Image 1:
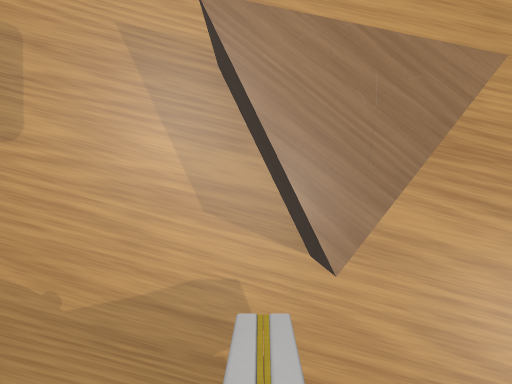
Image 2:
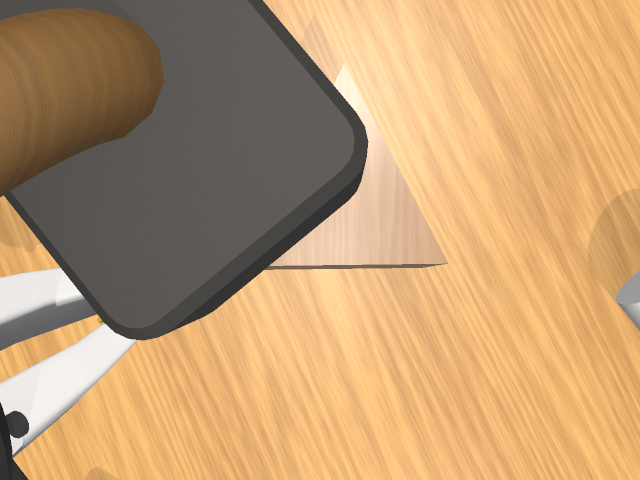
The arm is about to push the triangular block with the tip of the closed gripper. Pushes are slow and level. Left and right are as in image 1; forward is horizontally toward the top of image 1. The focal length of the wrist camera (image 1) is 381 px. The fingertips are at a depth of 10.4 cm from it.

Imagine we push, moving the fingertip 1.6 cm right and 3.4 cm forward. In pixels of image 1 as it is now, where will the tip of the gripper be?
[321, 213]

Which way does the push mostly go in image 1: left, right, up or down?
up

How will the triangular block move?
It slides, and turns counterclockwise by about 25° (seen from above).
